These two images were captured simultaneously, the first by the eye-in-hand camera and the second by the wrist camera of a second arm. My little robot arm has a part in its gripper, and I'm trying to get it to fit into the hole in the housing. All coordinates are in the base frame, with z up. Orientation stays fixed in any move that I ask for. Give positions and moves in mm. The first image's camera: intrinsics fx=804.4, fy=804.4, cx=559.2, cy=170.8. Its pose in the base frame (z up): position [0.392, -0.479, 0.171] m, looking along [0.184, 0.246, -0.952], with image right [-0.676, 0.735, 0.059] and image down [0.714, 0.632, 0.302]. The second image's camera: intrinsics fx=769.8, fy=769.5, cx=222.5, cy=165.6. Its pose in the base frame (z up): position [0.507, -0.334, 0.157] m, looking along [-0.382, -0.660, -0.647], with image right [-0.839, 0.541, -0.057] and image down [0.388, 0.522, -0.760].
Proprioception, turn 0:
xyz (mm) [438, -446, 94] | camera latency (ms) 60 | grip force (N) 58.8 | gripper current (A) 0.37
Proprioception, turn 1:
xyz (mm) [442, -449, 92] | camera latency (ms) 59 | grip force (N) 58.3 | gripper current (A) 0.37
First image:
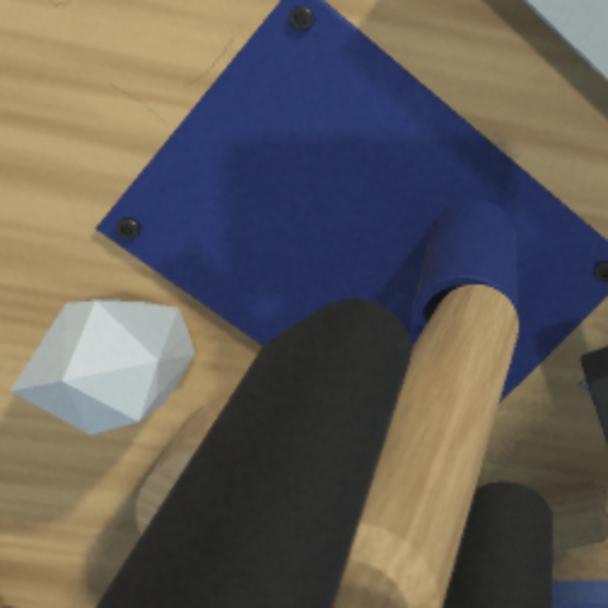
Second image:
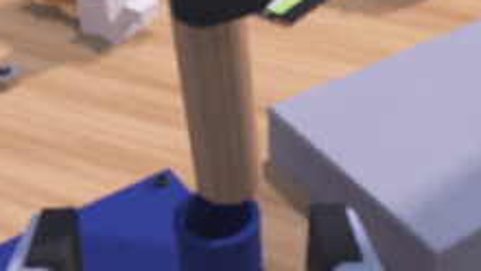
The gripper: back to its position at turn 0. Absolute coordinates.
[438, -446, 94]
